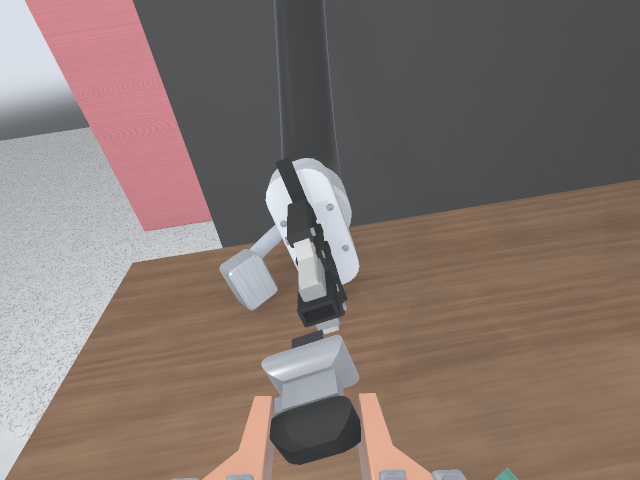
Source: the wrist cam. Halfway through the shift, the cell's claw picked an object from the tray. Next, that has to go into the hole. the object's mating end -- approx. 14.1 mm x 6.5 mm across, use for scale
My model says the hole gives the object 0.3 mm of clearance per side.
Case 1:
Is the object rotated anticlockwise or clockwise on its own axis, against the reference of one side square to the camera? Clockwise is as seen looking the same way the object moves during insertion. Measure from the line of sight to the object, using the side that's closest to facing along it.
Anticlockwise
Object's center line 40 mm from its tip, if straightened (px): [310, 429]
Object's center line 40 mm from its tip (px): [316, 430]
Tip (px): [309, 339]
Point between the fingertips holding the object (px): [315, 413]
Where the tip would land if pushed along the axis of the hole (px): [309, 313]
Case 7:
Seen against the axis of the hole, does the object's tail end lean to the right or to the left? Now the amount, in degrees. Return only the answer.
Right, 2°
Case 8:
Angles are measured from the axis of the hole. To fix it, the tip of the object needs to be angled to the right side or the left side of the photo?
It needs to be angled to the right side.
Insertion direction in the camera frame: [-0.04, -0.46, 0.89]
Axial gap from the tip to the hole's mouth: 16.7 mm
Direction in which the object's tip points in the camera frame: [-0.08, -0.48, 0.87]
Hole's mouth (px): [319, 314]
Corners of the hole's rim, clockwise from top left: [302, 313], [331, 304], [335, 315], [307, 324]
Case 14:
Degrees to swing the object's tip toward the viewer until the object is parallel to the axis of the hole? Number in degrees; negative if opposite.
-1
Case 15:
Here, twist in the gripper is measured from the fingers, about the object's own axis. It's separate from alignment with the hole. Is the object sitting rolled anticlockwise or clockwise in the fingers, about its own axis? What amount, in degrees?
Anticlockwise, 19°
